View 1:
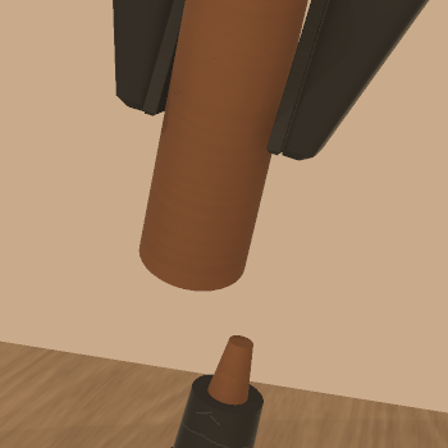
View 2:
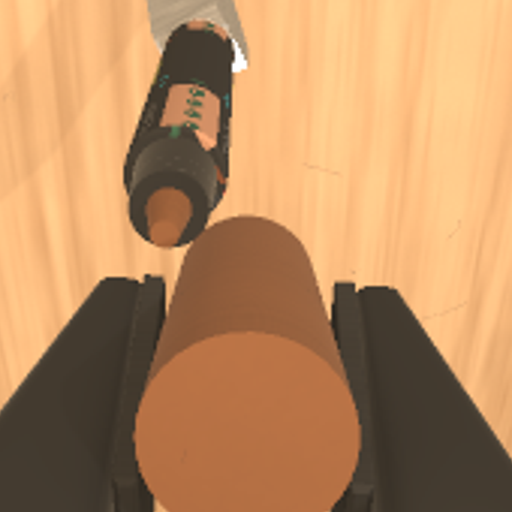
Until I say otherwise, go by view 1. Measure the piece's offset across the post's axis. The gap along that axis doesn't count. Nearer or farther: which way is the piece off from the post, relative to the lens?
Farther

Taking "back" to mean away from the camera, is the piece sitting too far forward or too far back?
too far back

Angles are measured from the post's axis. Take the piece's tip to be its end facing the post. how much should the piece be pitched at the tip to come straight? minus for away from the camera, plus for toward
+12.1°

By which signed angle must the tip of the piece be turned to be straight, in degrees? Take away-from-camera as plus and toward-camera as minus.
-12.1°

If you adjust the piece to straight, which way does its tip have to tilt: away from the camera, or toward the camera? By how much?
Toward the camera, 12.1 degrees

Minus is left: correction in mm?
9.7 mm

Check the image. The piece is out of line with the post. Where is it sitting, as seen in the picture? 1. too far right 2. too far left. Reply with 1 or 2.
2

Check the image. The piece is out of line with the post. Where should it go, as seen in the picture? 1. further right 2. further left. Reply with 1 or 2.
1
